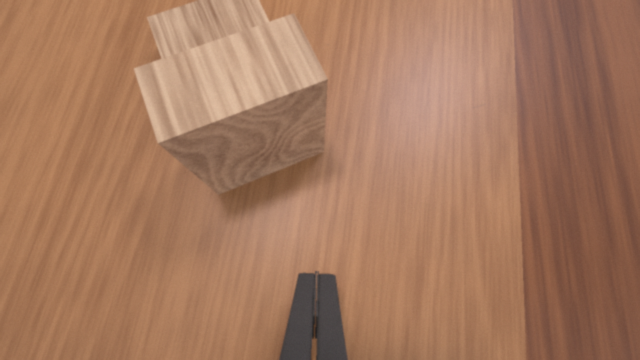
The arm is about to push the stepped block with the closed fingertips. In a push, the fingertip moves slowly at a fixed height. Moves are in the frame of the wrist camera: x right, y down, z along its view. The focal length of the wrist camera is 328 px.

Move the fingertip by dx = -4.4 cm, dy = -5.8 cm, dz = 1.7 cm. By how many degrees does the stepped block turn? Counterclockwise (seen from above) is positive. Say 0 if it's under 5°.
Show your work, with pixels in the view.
The push goes from [316, 282] to [211, 130].
In the view, it goes mostly up.
The center of mass is at [238, 92]. Projected to the push's height, it's at [241, 98].
The push's line passes left of the center of mass.
Pushing up, left of the center of mass, turns it clockwise.
Answer: -24

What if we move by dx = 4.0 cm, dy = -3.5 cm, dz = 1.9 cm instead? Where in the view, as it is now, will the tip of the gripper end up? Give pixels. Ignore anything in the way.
[411, 184]
